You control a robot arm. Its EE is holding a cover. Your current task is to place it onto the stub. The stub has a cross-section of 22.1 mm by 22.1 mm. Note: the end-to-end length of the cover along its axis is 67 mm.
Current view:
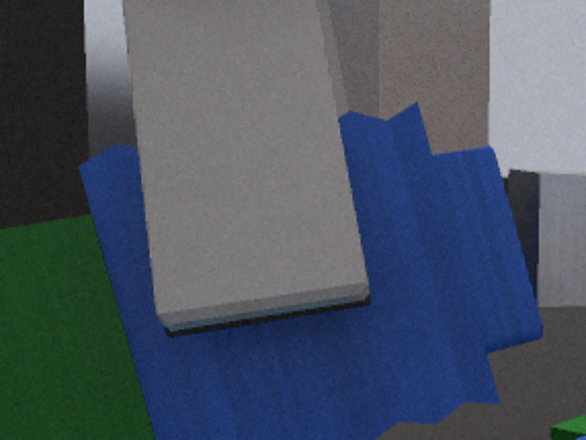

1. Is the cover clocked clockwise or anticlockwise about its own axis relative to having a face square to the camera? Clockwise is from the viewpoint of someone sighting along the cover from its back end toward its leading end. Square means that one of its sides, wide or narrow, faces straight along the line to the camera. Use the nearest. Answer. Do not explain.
Anticlockwise

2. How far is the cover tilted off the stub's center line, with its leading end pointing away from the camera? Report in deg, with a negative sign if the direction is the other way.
-1

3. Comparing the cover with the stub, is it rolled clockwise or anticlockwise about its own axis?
Anticlockwise

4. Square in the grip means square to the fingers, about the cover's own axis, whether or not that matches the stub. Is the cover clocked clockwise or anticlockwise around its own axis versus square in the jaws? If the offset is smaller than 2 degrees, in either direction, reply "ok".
Clockwise

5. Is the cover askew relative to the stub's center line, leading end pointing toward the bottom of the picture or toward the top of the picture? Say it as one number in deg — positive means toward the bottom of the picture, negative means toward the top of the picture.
-13

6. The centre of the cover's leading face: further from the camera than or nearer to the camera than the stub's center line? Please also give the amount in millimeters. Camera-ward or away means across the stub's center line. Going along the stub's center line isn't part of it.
Nearer, 5.2 mm

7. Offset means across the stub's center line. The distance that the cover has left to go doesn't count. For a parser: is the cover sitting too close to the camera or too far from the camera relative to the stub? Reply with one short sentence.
It is too close to the camera.
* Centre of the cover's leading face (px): (501, 252)
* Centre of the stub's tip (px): (522, 234)
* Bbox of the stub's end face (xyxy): [506, 168, 540, 307]
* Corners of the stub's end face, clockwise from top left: (508, 168), (540, 173), (537, 307), (506, 288)
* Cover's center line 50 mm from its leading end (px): (143, 333)
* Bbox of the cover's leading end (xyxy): [464, 142, 546, 344]
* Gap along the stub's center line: 4.6 mm
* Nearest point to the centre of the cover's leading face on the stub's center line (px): (495, 234)
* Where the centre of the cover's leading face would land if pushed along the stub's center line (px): (529, 252)
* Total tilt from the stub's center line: 13 degrees
